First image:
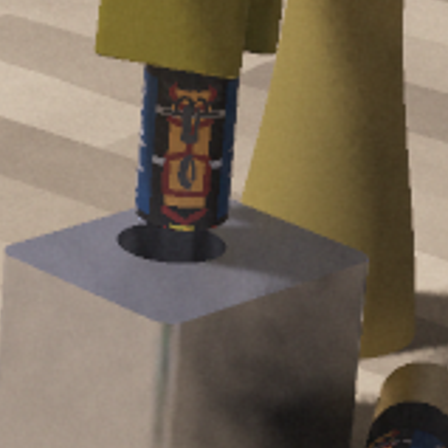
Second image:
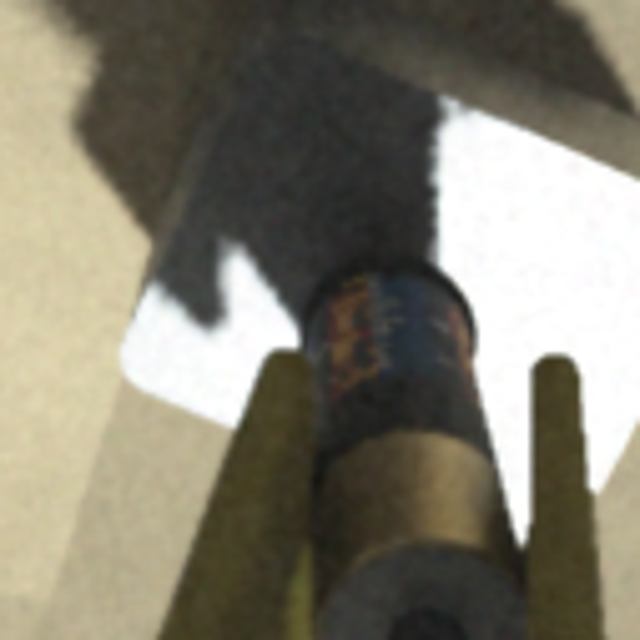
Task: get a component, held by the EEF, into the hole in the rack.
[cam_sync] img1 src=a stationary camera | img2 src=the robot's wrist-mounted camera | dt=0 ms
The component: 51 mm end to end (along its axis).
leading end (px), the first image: (181, 214)
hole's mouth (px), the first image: (171, 242)
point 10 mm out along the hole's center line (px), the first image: (175, 182)
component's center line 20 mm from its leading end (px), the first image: (190, 92)
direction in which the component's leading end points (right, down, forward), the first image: [-0.02, 0.95, 0.31]
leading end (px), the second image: (388, 347)
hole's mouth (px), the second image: (388, 339)
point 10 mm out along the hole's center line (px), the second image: (393, 382)
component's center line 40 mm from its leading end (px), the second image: (416, 564)
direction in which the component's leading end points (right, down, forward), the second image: [-0.12, -0.19, 0.97]
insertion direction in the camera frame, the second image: [-0.12, -0.19, 0.97]
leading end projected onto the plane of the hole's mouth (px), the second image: (386, 327)
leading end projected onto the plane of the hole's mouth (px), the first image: (179, 243)

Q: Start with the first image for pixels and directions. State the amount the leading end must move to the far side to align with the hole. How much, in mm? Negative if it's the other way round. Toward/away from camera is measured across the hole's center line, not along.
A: 0.2

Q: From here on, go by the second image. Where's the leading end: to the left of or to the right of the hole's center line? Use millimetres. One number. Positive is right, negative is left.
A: -0.1

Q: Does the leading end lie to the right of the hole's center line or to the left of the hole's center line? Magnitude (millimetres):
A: left, 0.1 mm
